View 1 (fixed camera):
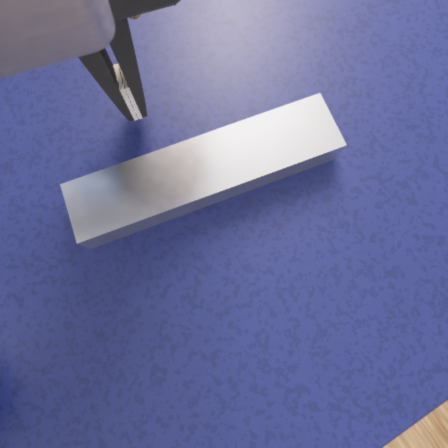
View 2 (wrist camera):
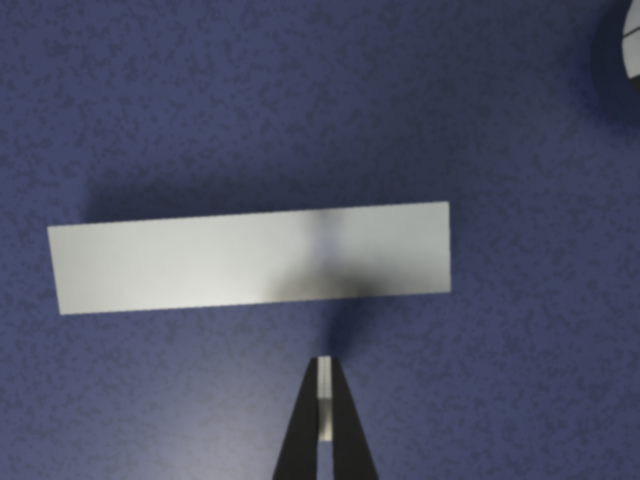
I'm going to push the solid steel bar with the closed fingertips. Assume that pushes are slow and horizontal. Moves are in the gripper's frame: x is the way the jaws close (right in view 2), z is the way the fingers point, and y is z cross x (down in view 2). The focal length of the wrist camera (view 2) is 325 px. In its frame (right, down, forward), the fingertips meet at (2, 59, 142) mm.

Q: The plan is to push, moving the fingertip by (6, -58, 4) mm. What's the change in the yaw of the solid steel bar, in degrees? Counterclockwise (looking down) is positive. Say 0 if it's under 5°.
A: 20

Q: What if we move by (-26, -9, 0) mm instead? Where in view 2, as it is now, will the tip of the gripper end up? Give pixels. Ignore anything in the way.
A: (264, 356)
